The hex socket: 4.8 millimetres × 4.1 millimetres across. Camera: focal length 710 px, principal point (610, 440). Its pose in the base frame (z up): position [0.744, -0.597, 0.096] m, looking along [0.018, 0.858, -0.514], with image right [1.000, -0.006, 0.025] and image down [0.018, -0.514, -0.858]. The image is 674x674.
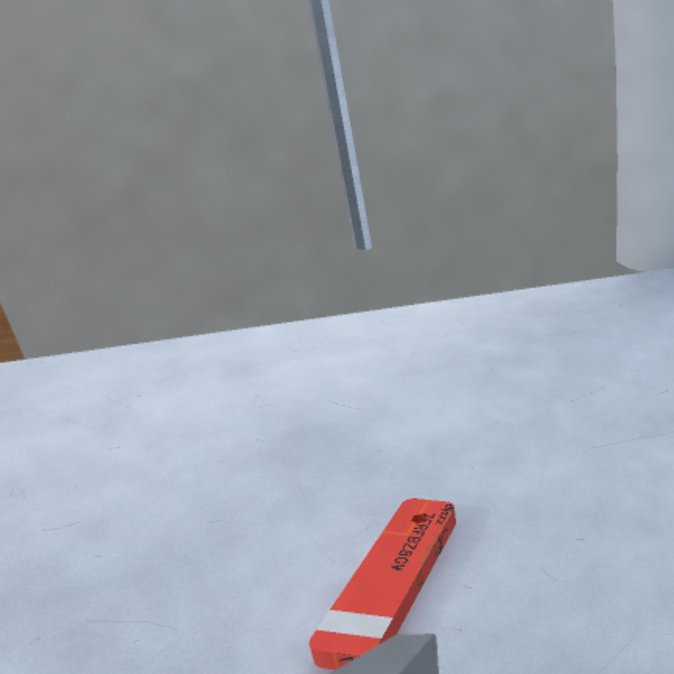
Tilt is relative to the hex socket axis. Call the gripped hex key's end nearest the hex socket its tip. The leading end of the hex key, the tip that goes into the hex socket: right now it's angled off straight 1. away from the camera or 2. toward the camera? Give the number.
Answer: 2
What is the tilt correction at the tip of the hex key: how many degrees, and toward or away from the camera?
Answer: 2° away from the camera
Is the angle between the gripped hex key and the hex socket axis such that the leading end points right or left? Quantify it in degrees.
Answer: 1° right
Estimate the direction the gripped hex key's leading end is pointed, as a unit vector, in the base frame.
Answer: [0.03, -0.02, -1.00]
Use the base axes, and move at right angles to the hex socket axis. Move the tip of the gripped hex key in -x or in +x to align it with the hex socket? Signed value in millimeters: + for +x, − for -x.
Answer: 2.6
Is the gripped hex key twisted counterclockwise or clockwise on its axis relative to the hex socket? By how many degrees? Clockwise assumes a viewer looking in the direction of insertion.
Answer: Unclear from this view: somewhere between 42° clockwise and 1° clockwise. I'd look again from closer, or from another side.
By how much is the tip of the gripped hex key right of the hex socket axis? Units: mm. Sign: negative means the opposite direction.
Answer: -3.9
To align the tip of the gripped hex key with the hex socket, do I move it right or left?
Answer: Right
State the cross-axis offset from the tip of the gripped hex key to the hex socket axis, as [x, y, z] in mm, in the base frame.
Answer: [2.6, 4.8, 0.0]
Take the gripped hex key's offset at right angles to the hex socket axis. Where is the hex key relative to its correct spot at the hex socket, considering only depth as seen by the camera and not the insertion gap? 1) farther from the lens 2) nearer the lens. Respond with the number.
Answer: 2
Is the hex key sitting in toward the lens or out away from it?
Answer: in
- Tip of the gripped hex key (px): (363, 248)
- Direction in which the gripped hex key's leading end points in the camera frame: [0.01, 0.87, 0.50]
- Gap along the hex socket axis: 79.9 mm
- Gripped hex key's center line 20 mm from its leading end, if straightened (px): (348, 155)
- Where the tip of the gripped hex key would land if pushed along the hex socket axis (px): (406, 528)
